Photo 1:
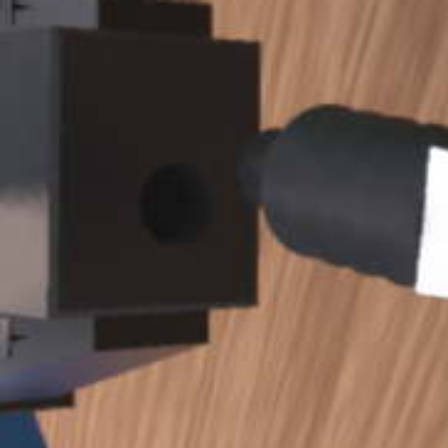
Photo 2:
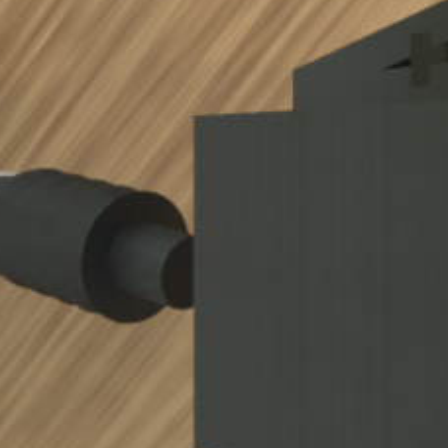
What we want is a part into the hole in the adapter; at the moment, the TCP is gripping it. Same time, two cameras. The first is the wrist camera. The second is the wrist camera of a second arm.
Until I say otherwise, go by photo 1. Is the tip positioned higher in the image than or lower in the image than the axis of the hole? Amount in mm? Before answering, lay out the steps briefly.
Tip at (270, 167), hole at (178, 204)
Gap along the axis ≈ 16.3 mm
Pushed straight in, it lands at (189, 167)
Its miss has a component of 37.0 px toward the top of the picture
Scale that way ≈ 9.24 px/mm
Offset = 37.0 / 9.24 = 4.0 mm
Answer: higher, 4.0 mm
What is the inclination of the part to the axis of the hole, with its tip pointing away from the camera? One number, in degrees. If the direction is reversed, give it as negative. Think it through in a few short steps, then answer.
If it were straight, the part would be seen about 32° from end-on
It's seen about 36° from end-on
Its rear end leans 36 - 32 = 4° further from the camera, so its tip points nearer to the camera
Answer: -4
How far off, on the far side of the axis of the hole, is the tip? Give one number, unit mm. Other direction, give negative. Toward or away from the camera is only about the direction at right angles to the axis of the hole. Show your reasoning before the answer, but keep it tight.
Photo 1: tip at (270, 167), hole at (178, 204)
Photo 2: tip at (189, 273), hole at (294, 240)
Let g be the gap along the axis, d the offset away from photo 1's camera, and s the offset downward in photo 1
s ≈ -4.0 mm
In photo 1 it looks 8.8 mm out along the axis: 0.48 g + 0.87 d + 0.02 s = 8.8
In photo 2 it looks 11.1 mm out along the axis: 0.74 g - 0.67 d + 0.05 s = 11.1
Solving: g = 16.3 mm, d = 1.2 mm
Answer: 1.2
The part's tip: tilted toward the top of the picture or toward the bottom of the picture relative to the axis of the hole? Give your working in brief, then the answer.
Tip at (270, 167)
20 mm back along its center line: (395, 198)
If it were straight, that would be at (386, 167)
The difference has a component of 30.6 px toward the bottom of the picture
At about 10.77 px/mm, that's 30.6 / 10.77 = 2.8 mm
Its rear end leans asin(2.8 / 20) = 8° that way, so its tip points toward the top of the picture
Answer: up
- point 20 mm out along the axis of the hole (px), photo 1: (279, 207)
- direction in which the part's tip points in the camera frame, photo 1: [-0.74, -0.14, 0.66]
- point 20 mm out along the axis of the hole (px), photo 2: (157, 235)
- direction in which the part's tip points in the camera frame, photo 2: [0.67, 0.14, -0.73]
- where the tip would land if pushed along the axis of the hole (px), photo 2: (302, 280)
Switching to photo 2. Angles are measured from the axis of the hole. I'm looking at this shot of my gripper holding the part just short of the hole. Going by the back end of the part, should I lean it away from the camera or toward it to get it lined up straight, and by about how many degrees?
Toward the camera, 3°
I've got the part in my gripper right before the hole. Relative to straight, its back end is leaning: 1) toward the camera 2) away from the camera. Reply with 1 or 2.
2
